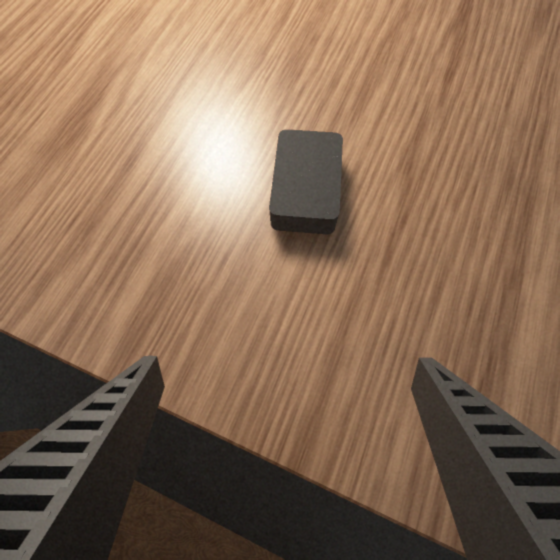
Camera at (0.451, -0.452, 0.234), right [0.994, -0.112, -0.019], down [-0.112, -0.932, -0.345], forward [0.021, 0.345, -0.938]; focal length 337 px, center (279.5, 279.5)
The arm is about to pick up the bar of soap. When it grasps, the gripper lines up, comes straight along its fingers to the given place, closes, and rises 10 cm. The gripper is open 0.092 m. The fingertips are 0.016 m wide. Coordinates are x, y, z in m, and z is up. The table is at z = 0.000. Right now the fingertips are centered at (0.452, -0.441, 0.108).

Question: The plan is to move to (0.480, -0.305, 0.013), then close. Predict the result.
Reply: It's held firmly, and lifts cleanly.

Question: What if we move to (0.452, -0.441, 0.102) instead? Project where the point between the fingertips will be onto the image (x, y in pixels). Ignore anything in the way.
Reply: (286, 374)

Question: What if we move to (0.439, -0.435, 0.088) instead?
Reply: (255, 366)

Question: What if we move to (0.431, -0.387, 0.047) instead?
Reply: (240, 290)

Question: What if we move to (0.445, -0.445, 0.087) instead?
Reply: (270, 388)

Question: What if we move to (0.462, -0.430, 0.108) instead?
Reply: (311, 339)

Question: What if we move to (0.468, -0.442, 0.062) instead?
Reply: (320, 378)
